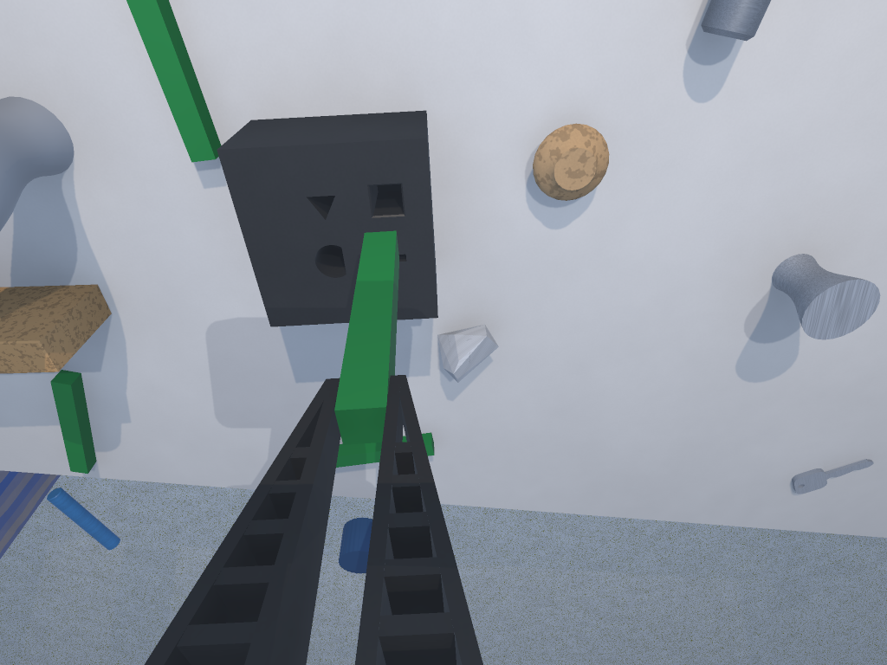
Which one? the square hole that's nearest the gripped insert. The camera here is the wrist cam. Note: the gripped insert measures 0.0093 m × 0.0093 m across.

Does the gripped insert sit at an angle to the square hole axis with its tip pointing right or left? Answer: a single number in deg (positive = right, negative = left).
-1
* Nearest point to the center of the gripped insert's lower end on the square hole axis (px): (380,236)
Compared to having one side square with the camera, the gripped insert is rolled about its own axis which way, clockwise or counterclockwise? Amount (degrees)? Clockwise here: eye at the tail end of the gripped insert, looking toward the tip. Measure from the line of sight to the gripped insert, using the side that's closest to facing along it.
Counterclockwise, 12°
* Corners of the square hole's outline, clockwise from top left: (368,186), (400,184), (403,214), (373,216)
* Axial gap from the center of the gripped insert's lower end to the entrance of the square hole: 28.2 mm
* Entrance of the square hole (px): (386,200)
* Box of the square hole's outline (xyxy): [368, 184, 403, 216]
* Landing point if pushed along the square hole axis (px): (387,209)
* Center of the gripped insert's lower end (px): (382,246)
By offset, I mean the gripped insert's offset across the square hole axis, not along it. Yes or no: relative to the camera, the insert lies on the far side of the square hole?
Yes
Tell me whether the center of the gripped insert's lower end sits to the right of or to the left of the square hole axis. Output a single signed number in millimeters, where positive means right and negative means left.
0.8
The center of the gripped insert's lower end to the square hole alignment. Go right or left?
Left
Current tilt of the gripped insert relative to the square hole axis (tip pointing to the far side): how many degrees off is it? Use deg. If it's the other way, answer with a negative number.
-1
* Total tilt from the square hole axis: 2°
